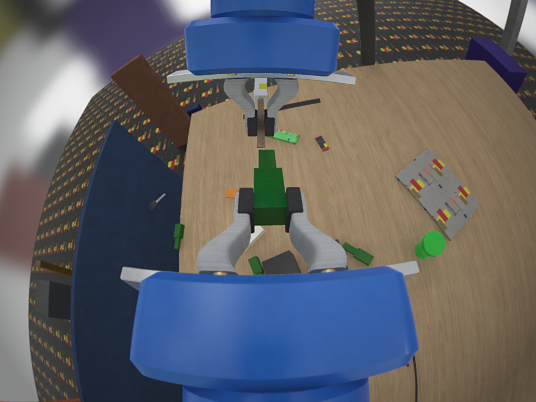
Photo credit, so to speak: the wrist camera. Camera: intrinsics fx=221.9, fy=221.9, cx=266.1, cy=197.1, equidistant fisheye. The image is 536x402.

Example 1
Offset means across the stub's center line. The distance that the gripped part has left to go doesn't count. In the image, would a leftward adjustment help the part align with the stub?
Yes
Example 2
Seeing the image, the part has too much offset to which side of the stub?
The right
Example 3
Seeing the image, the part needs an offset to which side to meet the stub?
The left
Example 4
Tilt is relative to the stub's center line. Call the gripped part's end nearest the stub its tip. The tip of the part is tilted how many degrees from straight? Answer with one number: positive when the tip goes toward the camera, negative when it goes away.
-9°
